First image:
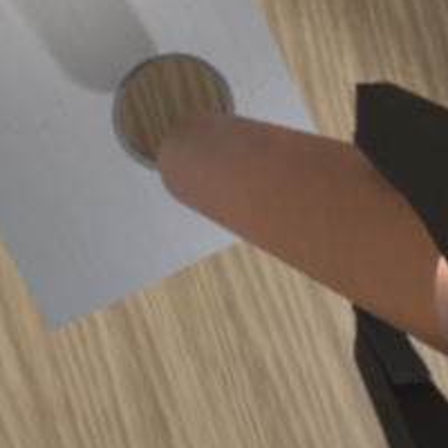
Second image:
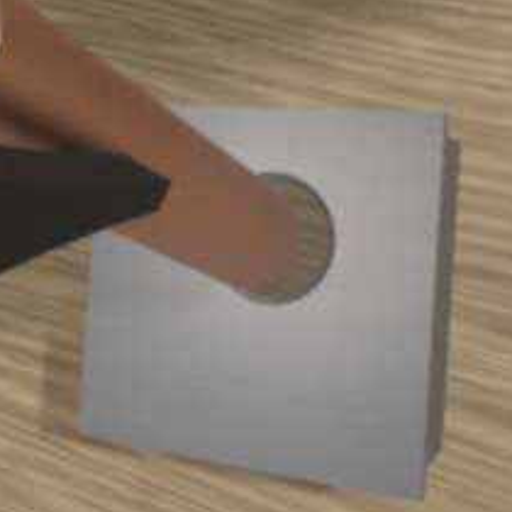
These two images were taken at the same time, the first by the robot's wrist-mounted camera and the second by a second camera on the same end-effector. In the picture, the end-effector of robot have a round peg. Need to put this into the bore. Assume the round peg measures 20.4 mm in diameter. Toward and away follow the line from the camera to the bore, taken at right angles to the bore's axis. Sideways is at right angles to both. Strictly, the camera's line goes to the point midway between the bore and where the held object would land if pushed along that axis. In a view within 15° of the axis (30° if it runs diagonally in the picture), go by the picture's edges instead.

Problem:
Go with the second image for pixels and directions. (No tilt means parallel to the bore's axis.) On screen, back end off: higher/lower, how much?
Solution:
Higher, 14°
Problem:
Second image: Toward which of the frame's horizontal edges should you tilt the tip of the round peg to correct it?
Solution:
Toward the top edge
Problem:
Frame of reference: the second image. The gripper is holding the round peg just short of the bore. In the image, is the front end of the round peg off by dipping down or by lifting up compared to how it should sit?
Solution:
down
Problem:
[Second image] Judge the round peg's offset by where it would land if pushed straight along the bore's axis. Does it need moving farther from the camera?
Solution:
Yes.
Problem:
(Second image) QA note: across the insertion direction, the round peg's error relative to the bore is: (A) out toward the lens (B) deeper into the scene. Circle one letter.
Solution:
A
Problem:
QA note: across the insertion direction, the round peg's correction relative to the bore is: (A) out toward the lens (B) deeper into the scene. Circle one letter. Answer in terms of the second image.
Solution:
B
